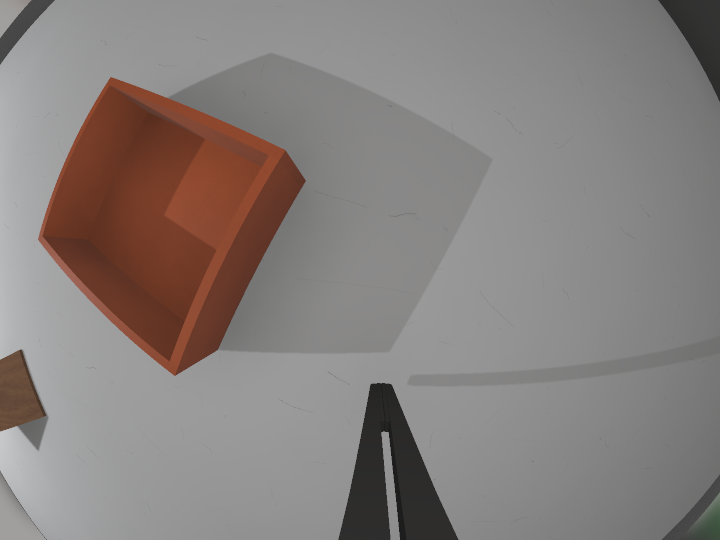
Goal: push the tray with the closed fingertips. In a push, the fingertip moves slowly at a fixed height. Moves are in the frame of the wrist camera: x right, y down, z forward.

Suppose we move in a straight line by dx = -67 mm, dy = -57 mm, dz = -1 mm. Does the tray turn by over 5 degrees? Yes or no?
No
